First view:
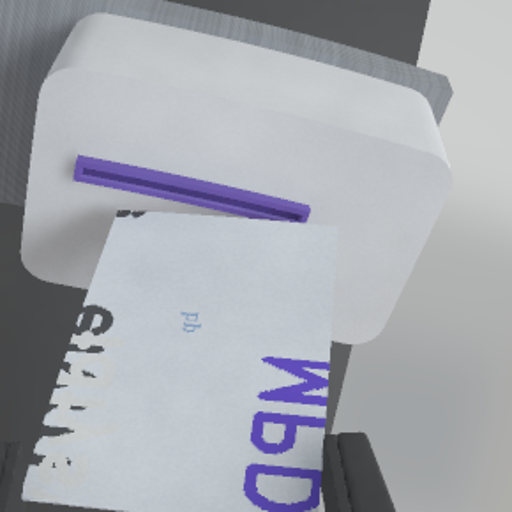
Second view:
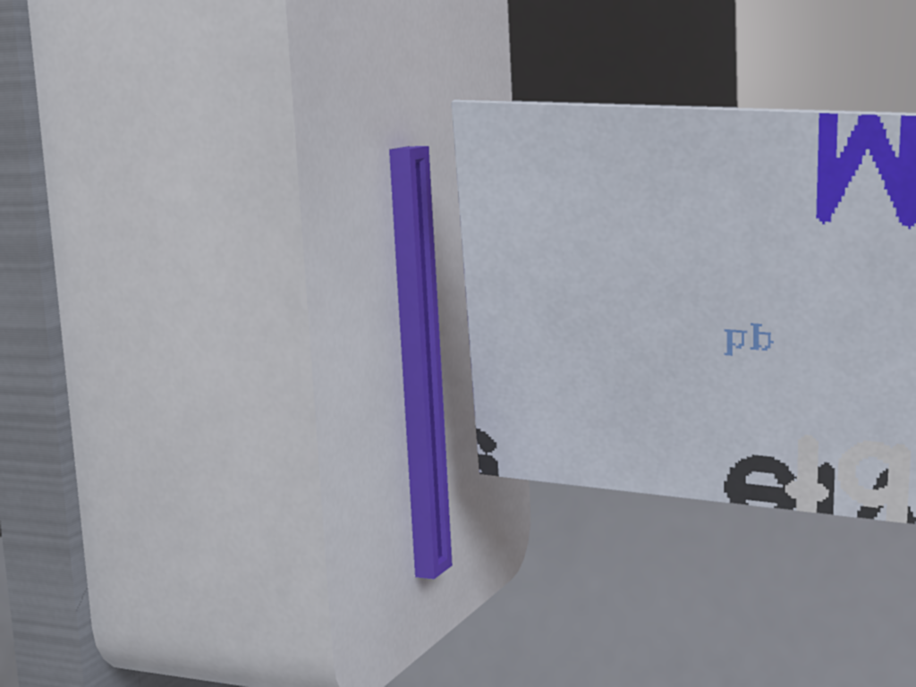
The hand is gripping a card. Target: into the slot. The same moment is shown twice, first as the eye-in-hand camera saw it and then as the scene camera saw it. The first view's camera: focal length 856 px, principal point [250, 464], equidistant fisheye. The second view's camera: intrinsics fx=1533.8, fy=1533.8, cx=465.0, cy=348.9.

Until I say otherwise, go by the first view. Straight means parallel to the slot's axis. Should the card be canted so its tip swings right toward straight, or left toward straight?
Left
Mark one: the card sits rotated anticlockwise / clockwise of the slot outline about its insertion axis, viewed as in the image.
anticlockwise
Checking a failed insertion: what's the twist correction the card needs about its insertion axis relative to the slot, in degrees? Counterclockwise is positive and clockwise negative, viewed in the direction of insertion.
-13°
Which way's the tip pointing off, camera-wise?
Toward the camera.
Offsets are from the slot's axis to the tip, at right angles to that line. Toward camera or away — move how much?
2.2 mm toward the camera.
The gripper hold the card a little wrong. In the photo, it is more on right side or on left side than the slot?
Right side
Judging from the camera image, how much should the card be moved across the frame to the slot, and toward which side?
9.2 mm toward the left
